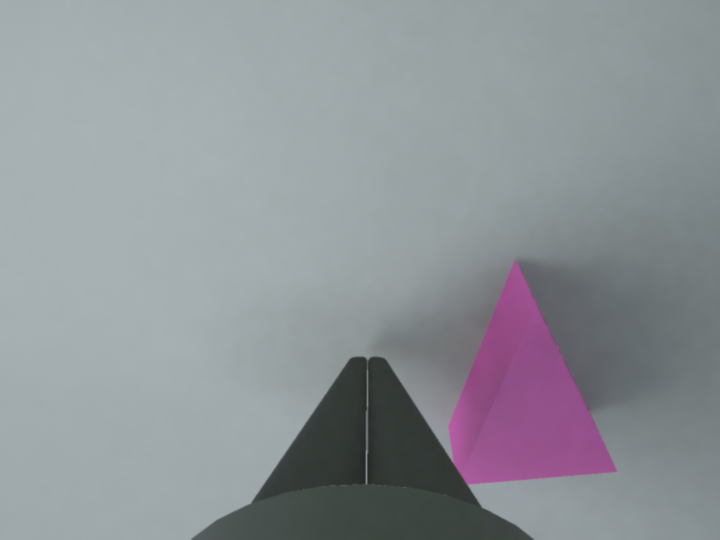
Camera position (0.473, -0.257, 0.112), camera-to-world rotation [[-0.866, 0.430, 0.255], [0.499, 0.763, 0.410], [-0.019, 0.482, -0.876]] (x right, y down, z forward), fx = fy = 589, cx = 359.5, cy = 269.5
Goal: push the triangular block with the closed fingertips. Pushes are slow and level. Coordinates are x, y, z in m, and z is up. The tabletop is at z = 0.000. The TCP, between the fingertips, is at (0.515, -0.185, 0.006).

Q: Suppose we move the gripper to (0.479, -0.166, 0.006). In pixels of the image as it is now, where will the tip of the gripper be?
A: (550, 360)

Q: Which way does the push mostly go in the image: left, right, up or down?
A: right

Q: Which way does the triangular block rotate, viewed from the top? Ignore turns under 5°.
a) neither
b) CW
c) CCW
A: b

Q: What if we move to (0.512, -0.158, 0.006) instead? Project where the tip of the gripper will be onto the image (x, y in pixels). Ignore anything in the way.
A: (433, 436)
